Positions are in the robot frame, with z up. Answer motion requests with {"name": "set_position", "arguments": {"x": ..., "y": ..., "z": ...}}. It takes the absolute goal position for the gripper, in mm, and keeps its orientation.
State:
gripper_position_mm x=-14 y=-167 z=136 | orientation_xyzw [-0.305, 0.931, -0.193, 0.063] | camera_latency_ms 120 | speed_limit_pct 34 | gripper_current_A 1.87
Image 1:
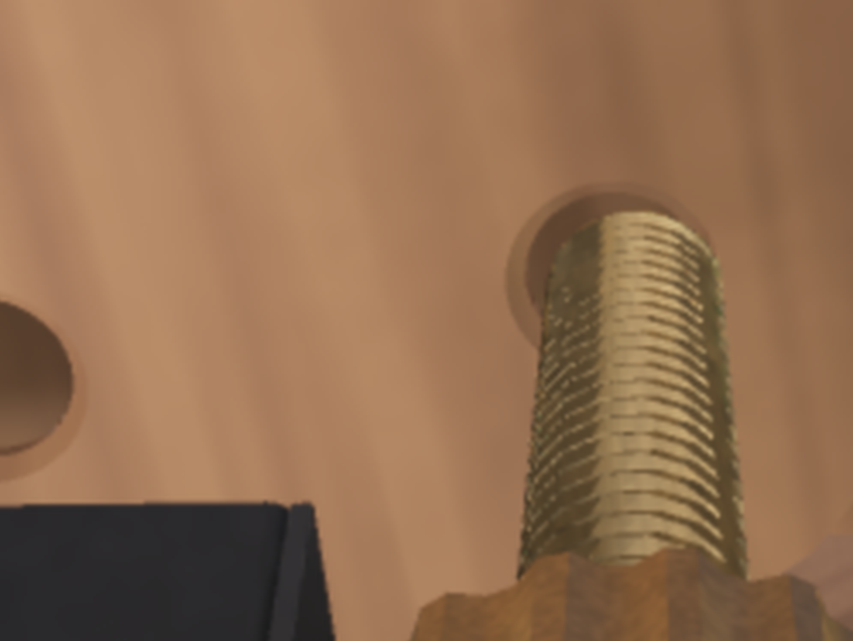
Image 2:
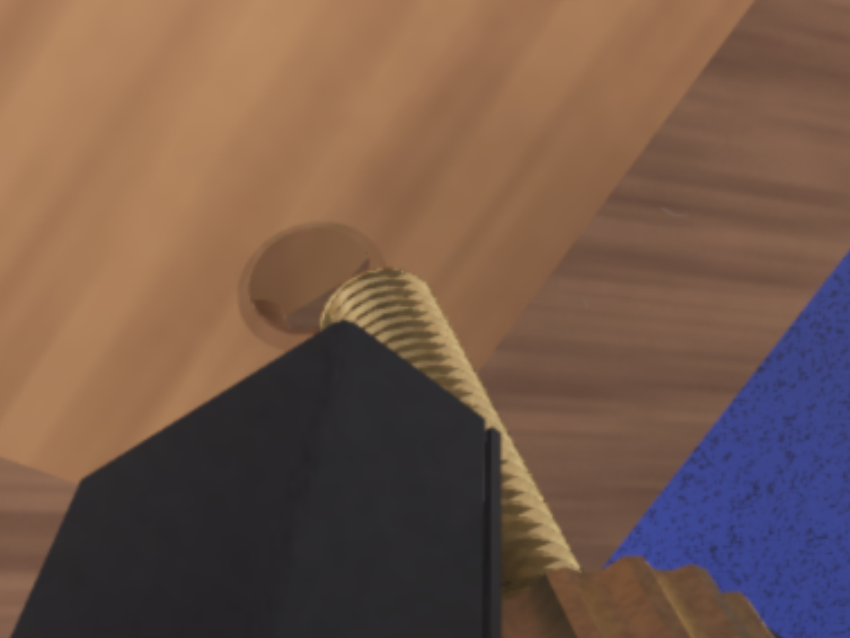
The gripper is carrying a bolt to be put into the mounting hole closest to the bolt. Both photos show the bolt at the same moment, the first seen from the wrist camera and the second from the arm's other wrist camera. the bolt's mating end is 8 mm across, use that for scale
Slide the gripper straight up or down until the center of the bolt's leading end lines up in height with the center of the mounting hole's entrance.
{"name": "set_position", "arguments": {"x": -14, "y": -167, "z": 129}}
